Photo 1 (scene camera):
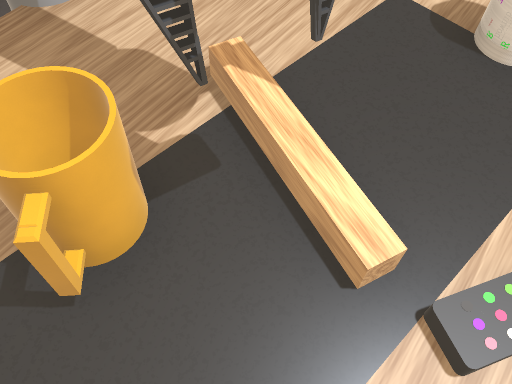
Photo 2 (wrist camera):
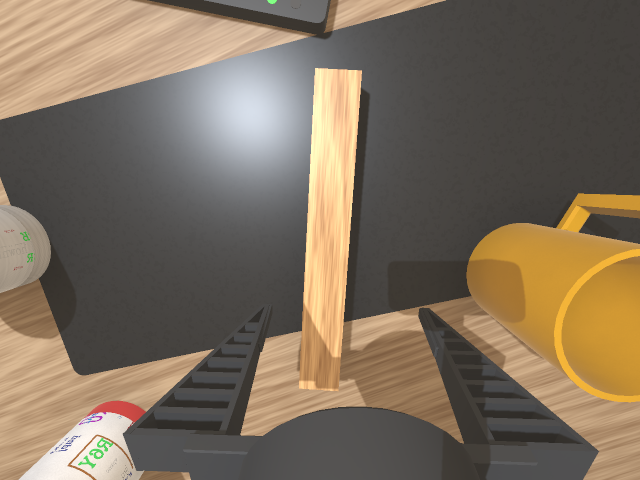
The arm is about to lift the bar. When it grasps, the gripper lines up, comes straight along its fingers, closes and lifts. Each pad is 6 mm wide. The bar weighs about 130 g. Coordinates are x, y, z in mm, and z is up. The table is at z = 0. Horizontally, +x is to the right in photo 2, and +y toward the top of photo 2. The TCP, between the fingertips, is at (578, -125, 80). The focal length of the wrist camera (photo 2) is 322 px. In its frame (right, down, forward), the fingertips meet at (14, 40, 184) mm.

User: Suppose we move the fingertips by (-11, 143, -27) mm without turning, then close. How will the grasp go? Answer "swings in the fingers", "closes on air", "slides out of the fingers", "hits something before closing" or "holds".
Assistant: closes on air
